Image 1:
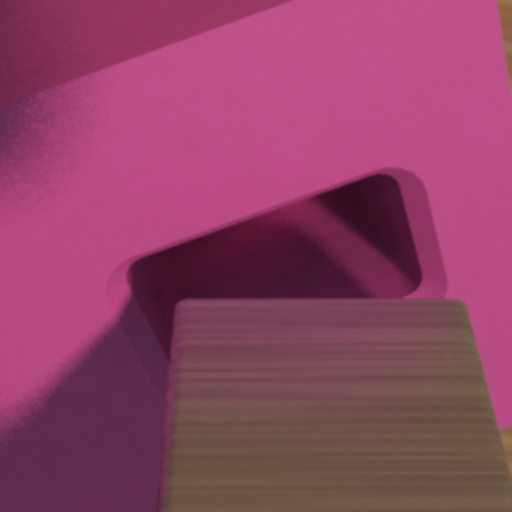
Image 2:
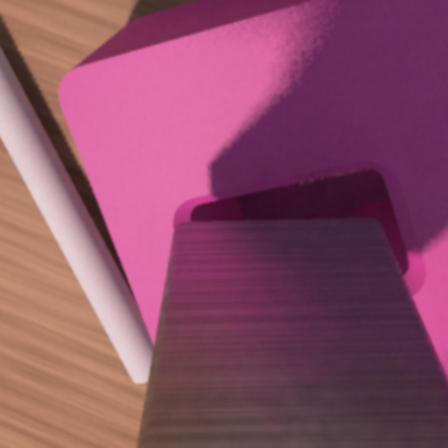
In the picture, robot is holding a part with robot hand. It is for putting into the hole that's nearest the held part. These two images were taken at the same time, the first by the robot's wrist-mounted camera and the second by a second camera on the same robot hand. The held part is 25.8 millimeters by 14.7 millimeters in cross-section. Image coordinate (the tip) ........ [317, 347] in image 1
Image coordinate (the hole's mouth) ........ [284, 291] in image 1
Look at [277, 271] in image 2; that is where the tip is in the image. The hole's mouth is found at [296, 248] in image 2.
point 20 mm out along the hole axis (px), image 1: [335, 454]
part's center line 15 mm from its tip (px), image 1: [328, 491]
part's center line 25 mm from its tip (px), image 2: [294, 413]
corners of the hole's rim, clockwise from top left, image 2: [182, 214], [380, 171], [414, 284], [220, 318]
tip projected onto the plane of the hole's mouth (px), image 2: [283, 240]
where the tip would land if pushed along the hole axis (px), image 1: [300, 297]

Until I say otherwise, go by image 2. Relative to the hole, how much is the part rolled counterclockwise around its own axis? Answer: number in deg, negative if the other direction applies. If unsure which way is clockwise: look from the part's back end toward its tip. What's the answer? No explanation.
-16.7

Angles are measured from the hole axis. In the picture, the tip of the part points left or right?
left

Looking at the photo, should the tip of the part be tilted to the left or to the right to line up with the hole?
To the right.

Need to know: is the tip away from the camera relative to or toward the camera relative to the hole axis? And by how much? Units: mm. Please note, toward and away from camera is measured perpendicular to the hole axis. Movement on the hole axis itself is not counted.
toward, 0.8 mm

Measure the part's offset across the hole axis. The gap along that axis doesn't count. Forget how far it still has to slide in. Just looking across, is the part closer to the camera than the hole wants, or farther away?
closer

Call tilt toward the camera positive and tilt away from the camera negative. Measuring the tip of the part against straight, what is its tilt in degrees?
-5.7°

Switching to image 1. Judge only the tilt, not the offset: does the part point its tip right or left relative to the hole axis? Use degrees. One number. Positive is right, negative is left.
11.0

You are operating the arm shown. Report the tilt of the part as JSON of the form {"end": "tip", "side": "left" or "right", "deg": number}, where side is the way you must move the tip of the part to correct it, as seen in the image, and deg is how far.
{"end": "tip", "side": "left", "deg": 11.0}

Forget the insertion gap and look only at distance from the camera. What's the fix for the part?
Move it toward the camera.
